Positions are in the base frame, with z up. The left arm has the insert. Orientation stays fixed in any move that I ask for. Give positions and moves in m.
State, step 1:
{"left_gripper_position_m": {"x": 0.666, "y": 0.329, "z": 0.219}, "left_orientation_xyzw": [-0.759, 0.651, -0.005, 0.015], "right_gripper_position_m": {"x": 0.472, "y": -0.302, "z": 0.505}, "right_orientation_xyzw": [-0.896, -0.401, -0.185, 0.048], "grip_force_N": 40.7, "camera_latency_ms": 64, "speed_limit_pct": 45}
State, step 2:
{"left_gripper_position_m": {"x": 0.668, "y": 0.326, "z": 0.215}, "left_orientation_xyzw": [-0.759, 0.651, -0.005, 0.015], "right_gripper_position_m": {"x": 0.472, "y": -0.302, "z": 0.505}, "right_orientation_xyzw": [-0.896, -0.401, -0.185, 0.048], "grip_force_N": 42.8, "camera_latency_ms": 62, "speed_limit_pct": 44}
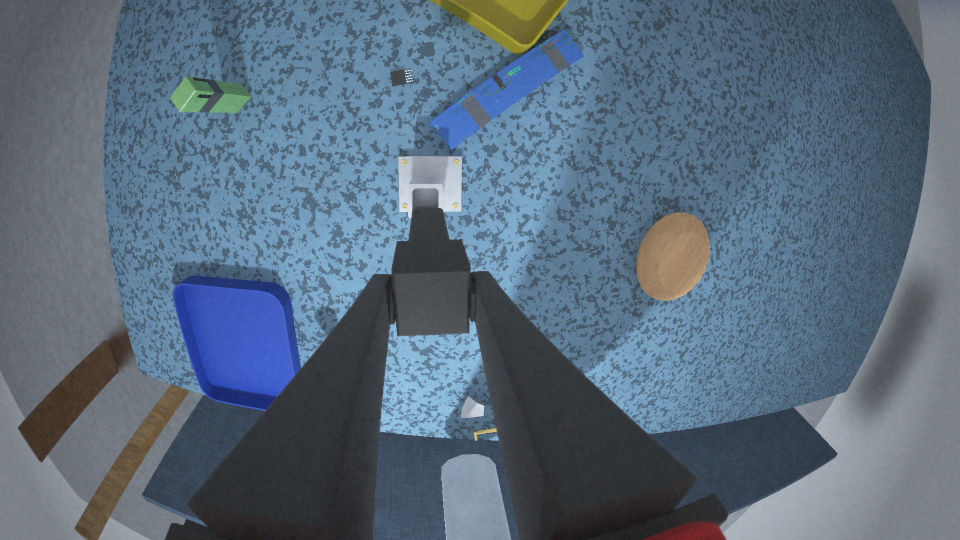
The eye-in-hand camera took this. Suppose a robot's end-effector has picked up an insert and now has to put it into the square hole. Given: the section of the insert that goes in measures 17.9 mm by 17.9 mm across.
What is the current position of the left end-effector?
{"x": 0.668, "y": 0.326, "z": 0.215}
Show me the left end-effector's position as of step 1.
{"x": 0.666, "y": 0.329, "z": 0.219}
